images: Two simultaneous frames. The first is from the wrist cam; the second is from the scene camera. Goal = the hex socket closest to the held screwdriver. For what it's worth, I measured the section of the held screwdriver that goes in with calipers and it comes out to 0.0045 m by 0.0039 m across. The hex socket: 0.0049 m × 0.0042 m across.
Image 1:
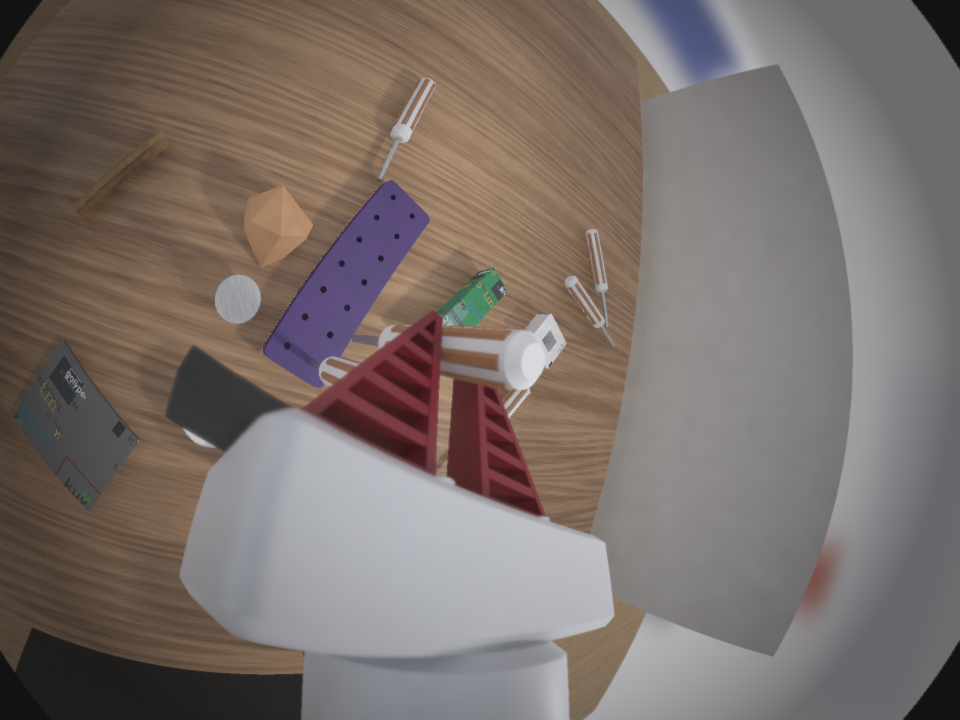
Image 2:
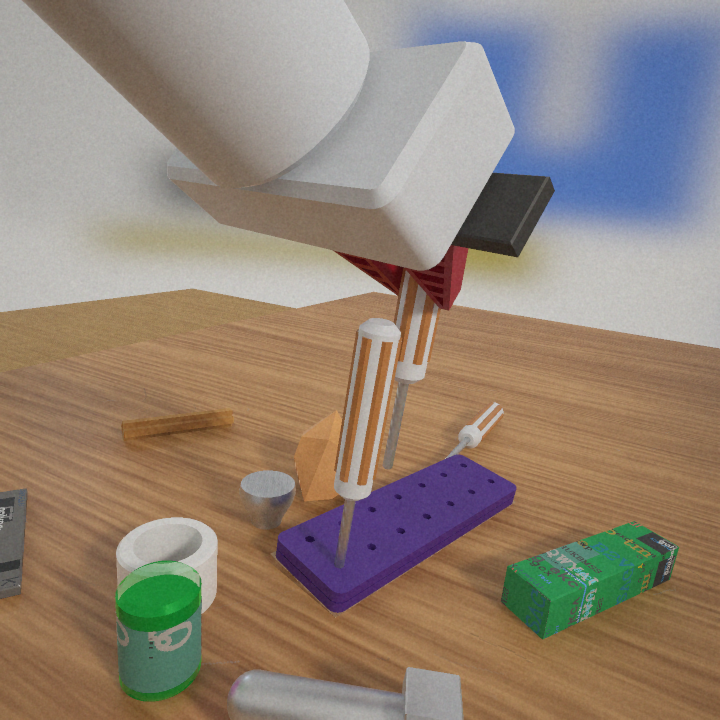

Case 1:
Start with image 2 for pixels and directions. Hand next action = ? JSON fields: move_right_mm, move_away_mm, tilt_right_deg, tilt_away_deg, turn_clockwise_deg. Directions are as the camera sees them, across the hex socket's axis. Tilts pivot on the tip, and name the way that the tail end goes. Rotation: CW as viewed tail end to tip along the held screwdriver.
{"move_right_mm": 0.1, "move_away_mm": 0.1, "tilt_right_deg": 0, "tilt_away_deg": 0, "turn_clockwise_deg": 0}
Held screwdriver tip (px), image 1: [354, 338]
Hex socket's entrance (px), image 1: [330, 334]
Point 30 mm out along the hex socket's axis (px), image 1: [346, 337]
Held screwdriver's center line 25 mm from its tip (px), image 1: [374, 340]
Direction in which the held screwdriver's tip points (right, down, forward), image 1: [-0.67, -0.09, 0.74]
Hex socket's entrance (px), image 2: [371, 546]
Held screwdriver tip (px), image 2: [387, 467]
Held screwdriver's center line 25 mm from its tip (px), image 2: [397, 416]
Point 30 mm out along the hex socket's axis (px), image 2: [382, 491]
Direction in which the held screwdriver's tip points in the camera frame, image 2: [-0.15, 0.93, 0.33]
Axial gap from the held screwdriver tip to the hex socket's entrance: 42.7 mm
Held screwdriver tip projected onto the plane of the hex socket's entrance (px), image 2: [371, 546]
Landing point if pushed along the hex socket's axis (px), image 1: [330, 335]
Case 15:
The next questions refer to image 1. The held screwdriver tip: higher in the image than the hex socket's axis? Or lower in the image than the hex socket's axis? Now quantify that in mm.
0.1 mm lower
